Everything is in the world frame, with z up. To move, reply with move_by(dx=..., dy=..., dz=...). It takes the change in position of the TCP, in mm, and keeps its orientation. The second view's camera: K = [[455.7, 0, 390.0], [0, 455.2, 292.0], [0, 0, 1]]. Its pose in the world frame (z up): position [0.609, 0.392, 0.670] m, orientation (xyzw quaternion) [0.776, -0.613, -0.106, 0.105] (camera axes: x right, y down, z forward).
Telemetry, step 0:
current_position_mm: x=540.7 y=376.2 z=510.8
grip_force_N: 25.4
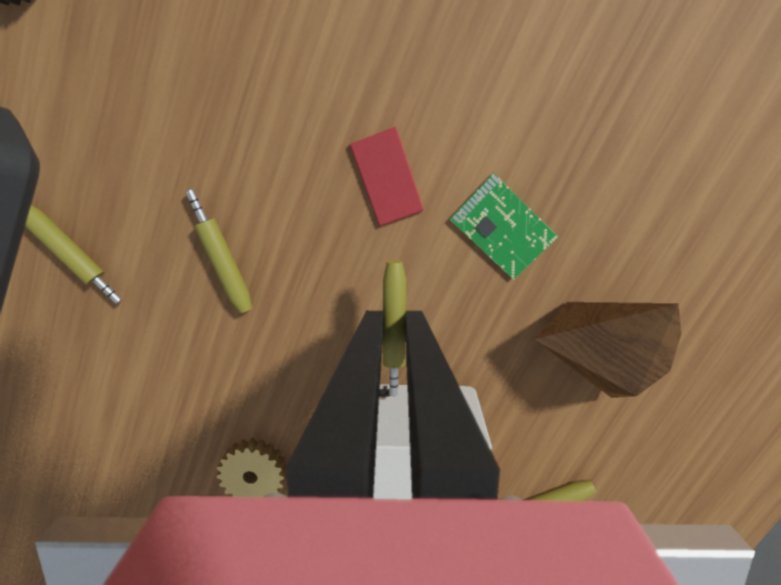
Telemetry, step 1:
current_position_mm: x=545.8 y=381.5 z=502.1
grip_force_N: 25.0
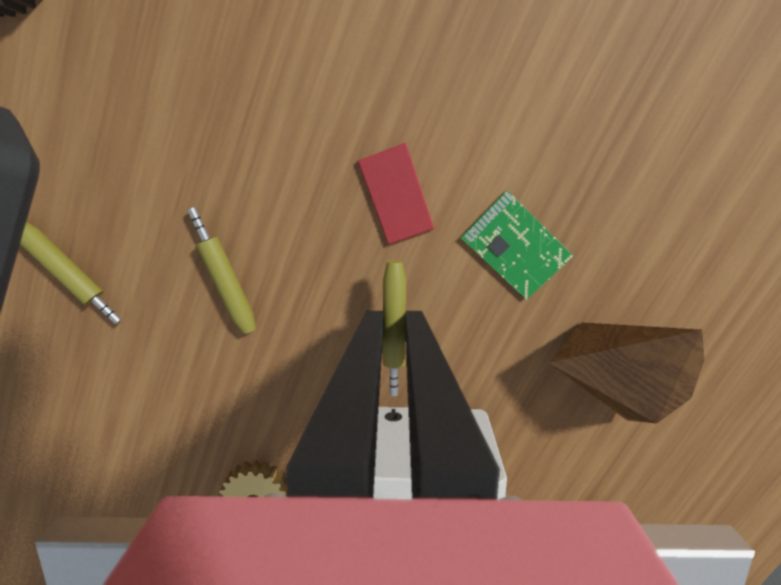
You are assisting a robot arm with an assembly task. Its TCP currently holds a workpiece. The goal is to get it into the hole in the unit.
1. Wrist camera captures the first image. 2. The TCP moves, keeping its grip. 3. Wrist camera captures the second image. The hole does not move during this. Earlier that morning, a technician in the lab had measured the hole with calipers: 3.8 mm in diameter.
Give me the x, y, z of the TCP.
x=545.8 y=381.5 z=502.1
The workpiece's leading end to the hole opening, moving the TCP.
move_by(dx=-10.3, dy=-2.2, dz=-1.0)
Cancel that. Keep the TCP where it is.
move_by(dx=0.0, dy=0.0, dz=0.0)
